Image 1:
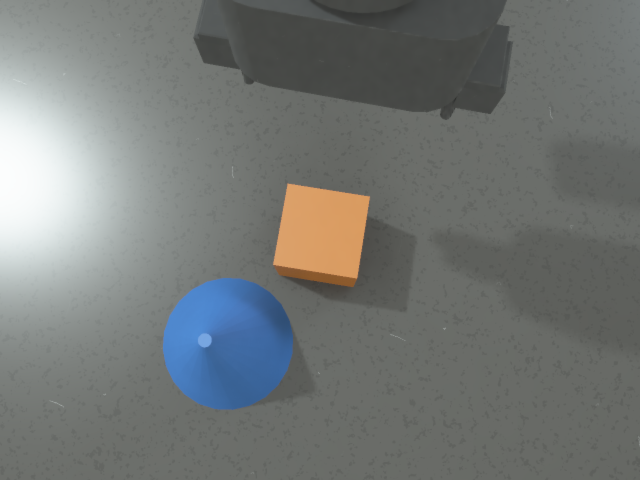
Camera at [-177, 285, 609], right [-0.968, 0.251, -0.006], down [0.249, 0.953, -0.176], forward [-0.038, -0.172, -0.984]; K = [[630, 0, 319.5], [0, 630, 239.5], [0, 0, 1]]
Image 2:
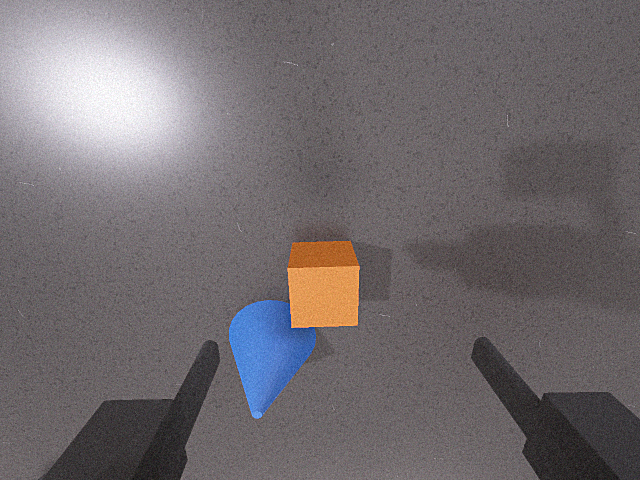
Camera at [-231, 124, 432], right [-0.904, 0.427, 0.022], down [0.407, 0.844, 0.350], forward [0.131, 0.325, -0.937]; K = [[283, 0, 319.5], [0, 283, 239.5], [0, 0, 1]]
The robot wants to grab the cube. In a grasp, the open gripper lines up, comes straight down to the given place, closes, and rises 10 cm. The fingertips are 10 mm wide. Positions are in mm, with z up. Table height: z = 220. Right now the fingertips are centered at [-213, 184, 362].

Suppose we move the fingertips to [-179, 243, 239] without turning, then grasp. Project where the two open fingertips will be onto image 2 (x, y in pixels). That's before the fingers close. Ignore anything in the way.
[270, 308] and [367, 307]

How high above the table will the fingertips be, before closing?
19 mm

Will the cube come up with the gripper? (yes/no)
yes

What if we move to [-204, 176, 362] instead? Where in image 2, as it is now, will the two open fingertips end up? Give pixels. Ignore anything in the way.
[179, 343] and [437, 340]

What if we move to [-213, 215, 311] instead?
[283, 323] and [435, 321]
